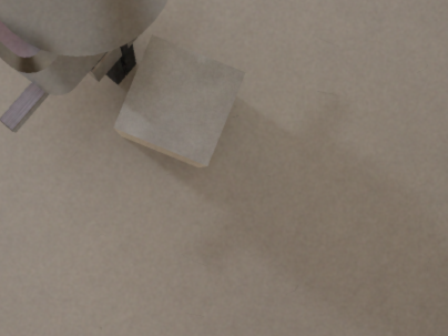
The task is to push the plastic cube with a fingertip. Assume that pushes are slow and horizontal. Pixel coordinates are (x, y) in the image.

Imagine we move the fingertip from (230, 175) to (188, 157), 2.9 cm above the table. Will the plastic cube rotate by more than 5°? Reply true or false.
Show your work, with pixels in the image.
In the image, it goes mostly left.
The center of mass is at (177, 107).
The push's line passes below the center of mass.
Pushing left, below the center of mass, turns it clockwise.
Answer: true
